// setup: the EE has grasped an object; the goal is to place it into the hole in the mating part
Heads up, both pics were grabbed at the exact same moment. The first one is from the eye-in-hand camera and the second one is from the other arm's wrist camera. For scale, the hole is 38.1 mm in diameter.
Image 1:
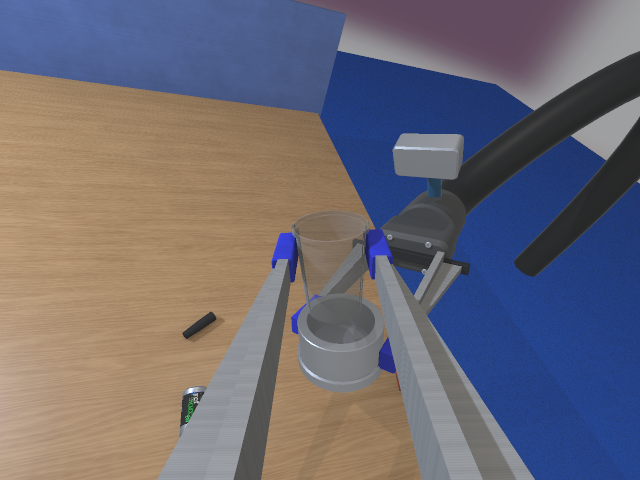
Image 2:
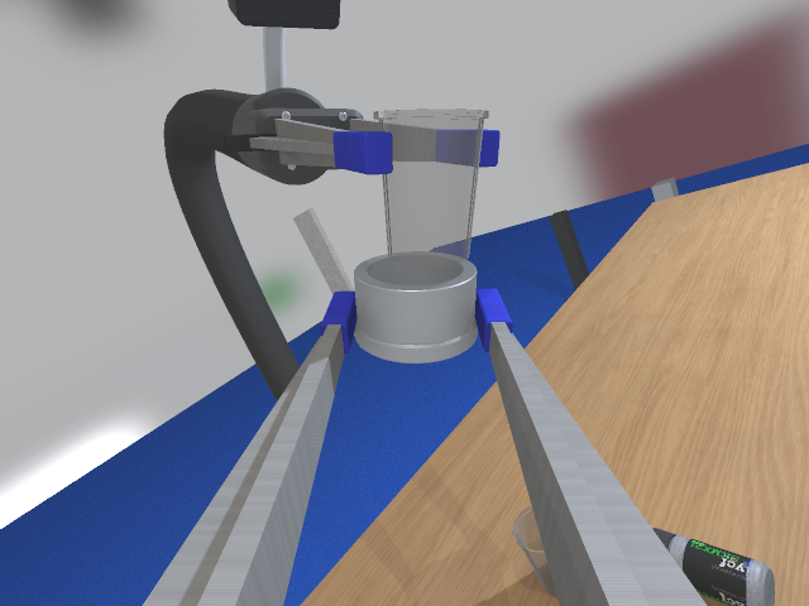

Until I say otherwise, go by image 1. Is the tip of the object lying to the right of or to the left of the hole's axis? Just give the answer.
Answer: left
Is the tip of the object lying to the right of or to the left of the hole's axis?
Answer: left
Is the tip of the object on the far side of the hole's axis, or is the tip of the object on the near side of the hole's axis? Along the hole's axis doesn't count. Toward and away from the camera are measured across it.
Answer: far side
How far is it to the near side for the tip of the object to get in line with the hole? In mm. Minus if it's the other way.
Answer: +4.6
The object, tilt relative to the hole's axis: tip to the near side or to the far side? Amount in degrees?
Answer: 0°
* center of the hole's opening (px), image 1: (340, 318)
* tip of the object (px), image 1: (334, 304)
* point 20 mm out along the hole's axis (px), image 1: (340, 289)
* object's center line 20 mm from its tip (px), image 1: (332, 274)
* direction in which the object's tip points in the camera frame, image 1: [0.06, 0.90, 0.44]
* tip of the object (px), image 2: (428, 254)
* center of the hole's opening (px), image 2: (414, 268)
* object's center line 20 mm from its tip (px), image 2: (429, 201)
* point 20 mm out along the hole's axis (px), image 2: (414, 217)
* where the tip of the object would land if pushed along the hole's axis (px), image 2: (428, 269)
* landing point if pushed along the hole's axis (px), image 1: (334, 313)
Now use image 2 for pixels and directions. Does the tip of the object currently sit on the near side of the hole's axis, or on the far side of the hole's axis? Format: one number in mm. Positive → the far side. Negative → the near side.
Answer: -2.3
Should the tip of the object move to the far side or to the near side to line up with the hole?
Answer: far side
